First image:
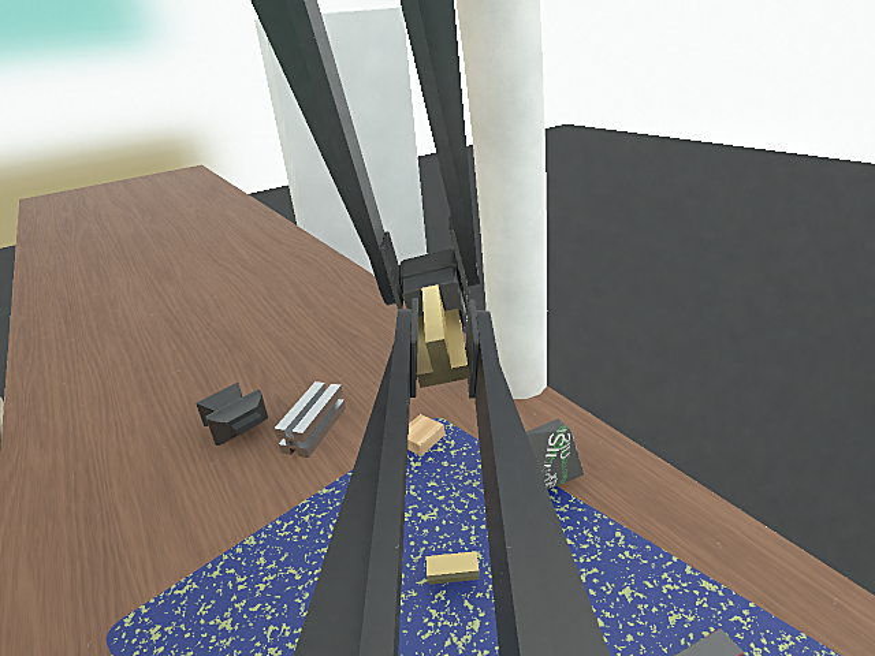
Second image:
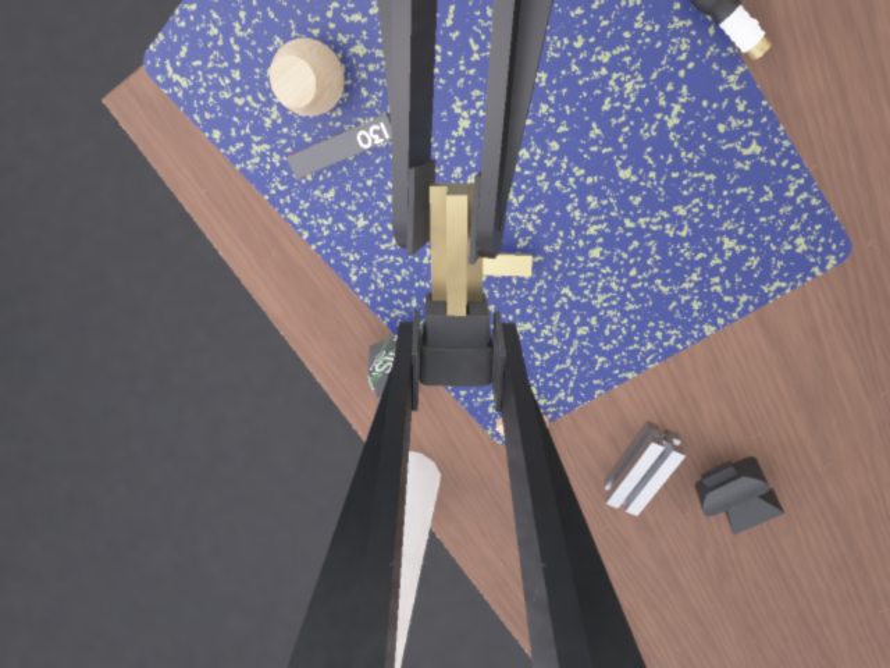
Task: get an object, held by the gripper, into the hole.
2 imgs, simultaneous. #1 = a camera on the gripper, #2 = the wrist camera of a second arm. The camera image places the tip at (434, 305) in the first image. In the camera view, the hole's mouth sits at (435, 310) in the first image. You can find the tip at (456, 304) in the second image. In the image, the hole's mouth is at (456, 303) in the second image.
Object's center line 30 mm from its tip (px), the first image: (439, 351)
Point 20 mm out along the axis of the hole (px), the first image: (437, 341)
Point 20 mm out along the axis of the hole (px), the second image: (458, 241)
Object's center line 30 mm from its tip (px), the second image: (457, 209)
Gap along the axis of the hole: 0.5 mm
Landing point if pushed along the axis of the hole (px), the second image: (456, 306)
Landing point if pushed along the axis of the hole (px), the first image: (434, 305)

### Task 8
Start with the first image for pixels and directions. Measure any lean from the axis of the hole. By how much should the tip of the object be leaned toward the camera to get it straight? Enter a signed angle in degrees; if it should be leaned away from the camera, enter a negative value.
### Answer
2°

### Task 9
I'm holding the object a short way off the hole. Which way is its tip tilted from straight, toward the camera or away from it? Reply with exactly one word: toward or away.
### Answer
away

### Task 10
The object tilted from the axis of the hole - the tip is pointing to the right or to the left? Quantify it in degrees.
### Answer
Left, 1°

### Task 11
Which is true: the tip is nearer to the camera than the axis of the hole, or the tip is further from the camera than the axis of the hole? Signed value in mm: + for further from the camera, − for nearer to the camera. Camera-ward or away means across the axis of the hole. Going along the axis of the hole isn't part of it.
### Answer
-2.2

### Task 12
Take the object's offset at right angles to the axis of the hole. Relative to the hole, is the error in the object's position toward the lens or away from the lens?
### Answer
Toward the lens

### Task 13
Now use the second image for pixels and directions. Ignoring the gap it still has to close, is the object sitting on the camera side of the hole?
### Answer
Yes

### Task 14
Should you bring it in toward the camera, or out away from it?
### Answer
Out away from it
